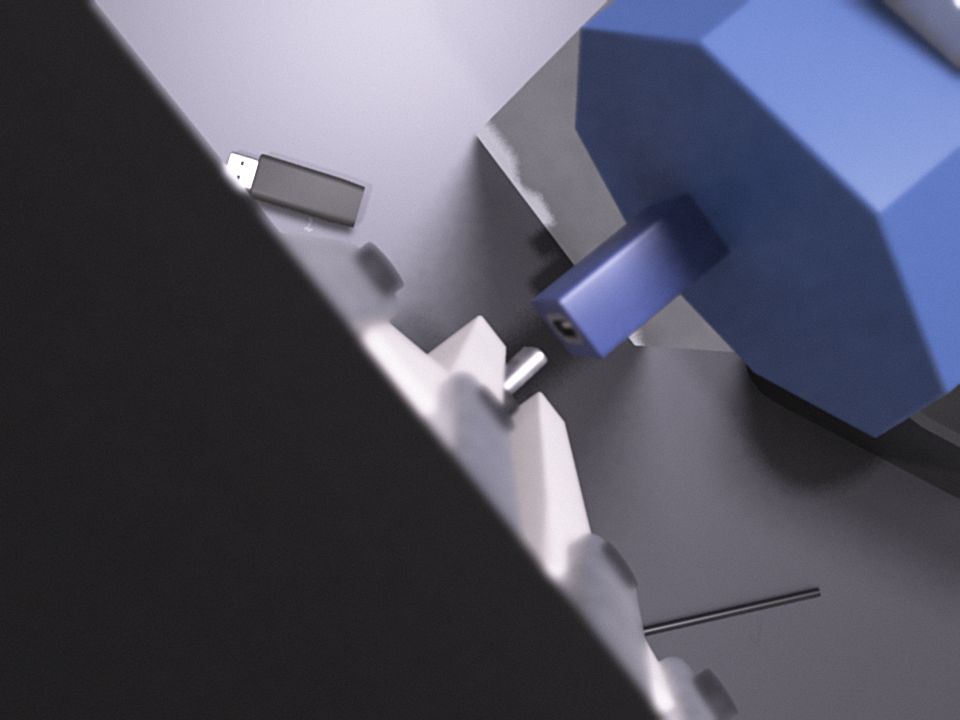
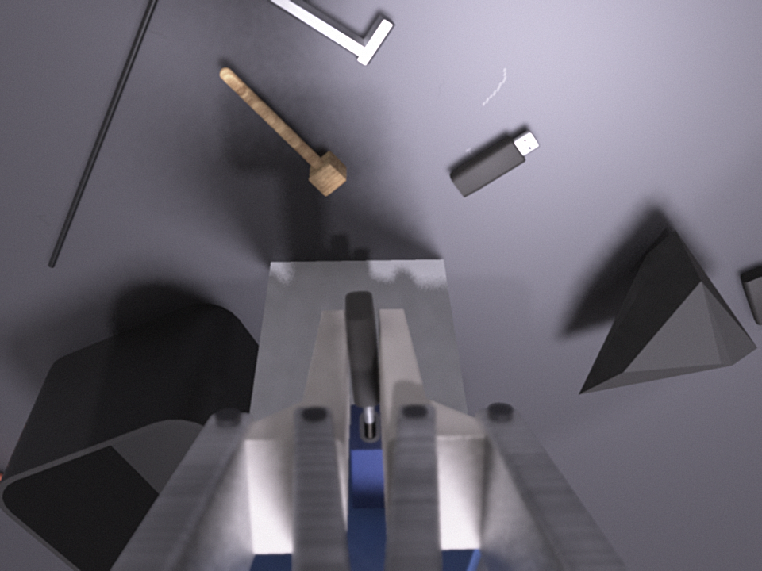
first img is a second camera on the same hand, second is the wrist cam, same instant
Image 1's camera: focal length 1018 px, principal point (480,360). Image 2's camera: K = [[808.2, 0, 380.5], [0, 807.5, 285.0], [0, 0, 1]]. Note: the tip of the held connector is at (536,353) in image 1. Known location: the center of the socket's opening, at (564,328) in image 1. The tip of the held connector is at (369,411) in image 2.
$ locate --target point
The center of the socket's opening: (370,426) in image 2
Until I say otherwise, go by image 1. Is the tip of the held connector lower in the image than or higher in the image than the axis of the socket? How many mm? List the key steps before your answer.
Tip at (536,353), socket at (564,328)
Gap along the axis ≈ 5.1 mm
Pushed straight in, it lands at (565,329)
Its miss has a component of 1.1 px down in the image
Scale that way ≈ 7.34 px/mm
Offset = 1.1 / 7.34 = 0.1 mm
Final answer: 0.1 mm lower

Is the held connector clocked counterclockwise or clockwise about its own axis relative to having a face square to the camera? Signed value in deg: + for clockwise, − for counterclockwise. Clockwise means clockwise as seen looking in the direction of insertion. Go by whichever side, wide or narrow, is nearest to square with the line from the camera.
11
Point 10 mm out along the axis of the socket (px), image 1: (508,374)
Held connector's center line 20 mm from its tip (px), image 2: (363,351)
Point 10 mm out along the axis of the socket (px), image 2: (369,397)
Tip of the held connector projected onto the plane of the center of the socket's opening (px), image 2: (369,426)
